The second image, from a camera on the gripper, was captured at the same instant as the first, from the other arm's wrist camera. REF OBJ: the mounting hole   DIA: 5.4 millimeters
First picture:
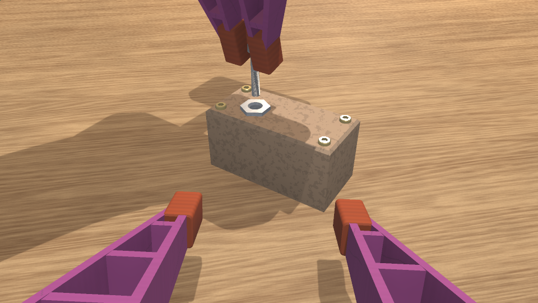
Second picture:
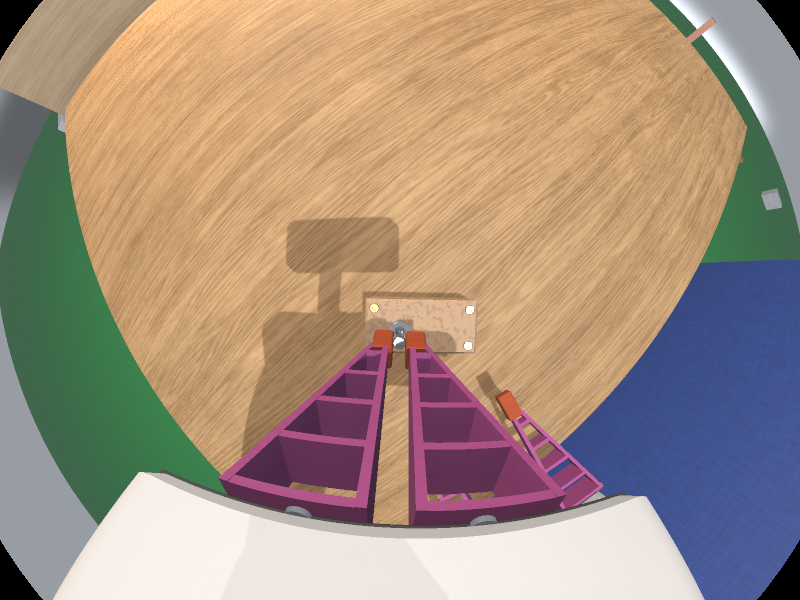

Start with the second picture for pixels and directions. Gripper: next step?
It's lined up and straight, so guide it straight in.
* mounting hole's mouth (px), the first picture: (255,105)
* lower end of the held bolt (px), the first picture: (255,95)
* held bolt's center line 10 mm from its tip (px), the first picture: (255,75)
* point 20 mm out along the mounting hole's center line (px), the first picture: (254,67)
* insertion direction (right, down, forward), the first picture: [0.00, 0.81, 0.59]
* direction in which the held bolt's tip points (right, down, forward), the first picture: [0.01, 0.81, 0.58]
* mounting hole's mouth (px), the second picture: (399,332)
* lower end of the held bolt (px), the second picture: (400,334)
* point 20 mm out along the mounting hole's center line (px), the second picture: (399,338)
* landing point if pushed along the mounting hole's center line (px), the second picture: (400,332)
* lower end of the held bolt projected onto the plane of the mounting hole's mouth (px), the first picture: (256,105)
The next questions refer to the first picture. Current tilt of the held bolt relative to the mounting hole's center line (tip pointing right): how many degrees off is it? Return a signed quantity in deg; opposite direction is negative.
0
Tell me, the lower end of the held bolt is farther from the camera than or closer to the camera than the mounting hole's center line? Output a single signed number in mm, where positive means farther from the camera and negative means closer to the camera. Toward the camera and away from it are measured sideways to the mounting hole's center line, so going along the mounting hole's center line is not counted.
-0.2
